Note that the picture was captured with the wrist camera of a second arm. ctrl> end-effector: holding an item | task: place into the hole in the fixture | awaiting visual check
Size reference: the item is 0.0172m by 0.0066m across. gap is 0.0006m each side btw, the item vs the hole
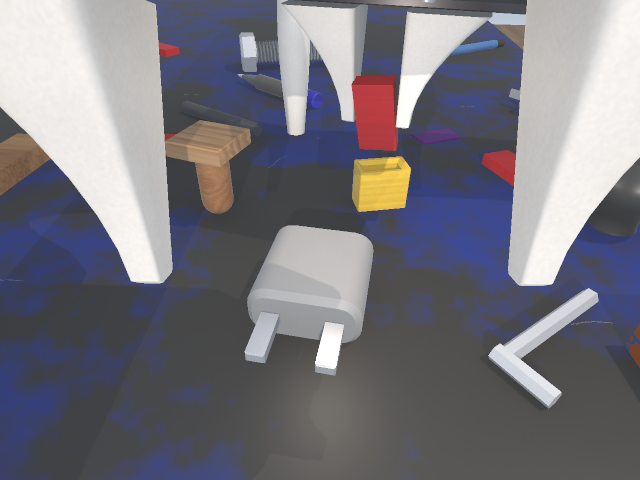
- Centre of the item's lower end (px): (378, 145)
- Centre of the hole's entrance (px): (382, 164)
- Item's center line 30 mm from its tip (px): (374, 88)
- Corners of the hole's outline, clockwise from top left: (362, 162), (397, 159), (402, 166), (366, 169)
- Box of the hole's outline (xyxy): [362, 159, 402, 169]
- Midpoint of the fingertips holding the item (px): (375, 122)
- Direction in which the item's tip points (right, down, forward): [0.17, 0.62, 0.77]
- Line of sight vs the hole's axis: 63 degrees
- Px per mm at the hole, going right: 2.0
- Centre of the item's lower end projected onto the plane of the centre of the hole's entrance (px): (376, 167)
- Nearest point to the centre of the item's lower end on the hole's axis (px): (384, 142)
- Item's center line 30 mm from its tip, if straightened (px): (385, 80)

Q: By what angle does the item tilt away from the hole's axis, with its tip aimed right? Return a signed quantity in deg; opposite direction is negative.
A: 8

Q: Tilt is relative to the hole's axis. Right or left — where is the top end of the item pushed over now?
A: It is pushed over to the left.

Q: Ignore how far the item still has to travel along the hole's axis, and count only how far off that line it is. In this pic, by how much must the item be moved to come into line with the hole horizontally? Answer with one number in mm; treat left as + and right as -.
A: -2.6 mm

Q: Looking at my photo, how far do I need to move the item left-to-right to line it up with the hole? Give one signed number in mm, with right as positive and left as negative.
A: +2.6 mm

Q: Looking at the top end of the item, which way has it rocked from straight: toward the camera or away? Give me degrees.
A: Toward the camera, 16°

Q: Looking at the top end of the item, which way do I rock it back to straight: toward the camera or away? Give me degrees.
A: Away from the camera, 16°

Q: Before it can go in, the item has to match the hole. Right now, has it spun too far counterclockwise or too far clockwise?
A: clockwise

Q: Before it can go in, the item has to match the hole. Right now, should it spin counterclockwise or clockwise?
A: counterclockwise

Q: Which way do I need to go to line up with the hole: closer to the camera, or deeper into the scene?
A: Deeper into the scene.

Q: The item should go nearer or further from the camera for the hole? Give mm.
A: Further, 3.3 mm.
